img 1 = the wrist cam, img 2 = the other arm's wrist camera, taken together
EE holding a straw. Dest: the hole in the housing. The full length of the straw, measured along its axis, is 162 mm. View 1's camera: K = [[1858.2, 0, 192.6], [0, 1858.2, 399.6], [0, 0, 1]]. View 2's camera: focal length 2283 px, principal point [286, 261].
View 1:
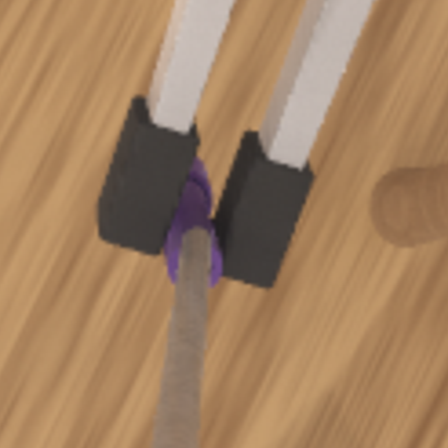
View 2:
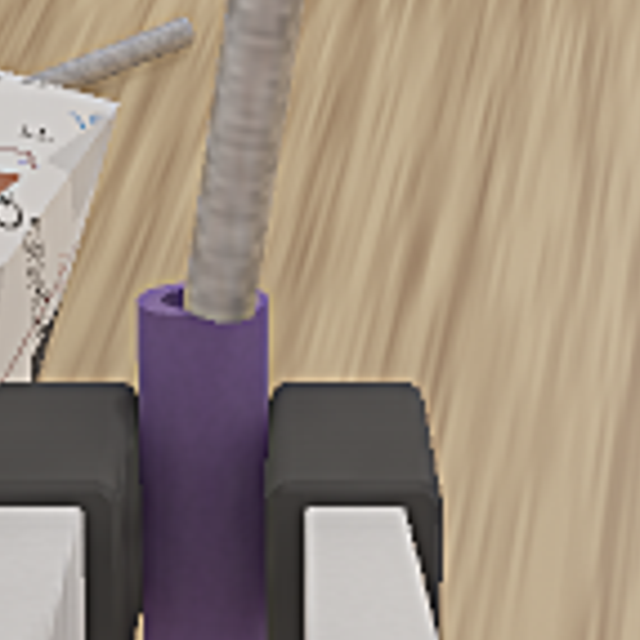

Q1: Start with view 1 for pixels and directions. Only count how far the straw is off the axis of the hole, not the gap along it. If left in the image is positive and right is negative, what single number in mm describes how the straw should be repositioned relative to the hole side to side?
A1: +1.1 mm

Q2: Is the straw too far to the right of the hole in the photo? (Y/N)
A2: Y

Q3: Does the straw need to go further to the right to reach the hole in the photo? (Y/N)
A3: N

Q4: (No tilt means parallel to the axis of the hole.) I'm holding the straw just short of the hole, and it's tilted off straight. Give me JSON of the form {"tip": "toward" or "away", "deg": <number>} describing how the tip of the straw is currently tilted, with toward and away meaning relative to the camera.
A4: {"tip": "away", "deg": 10}

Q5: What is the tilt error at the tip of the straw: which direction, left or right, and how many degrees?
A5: Right, 4°

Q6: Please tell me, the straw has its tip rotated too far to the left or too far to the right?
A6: Too far to the right.

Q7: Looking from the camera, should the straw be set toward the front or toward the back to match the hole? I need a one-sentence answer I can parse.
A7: It should be set toward the back.

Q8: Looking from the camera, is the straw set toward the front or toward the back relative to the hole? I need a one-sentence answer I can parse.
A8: It is set toward the front.

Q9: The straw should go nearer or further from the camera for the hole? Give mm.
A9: Further, 4.1 mm.
